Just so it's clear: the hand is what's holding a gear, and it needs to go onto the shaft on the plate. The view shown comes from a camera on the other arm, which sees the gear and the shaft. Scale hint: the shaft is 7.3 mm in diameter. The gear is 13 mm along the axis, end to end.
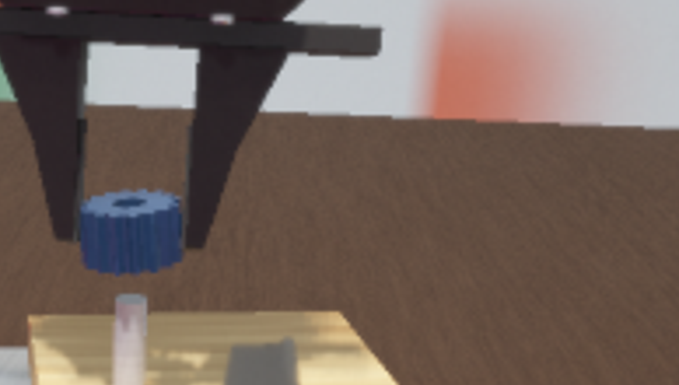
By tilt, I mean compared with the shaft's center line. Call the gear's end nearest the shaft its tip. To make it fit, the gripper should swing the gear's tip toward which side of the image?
Left
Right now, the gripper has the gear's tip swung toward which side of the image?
Right
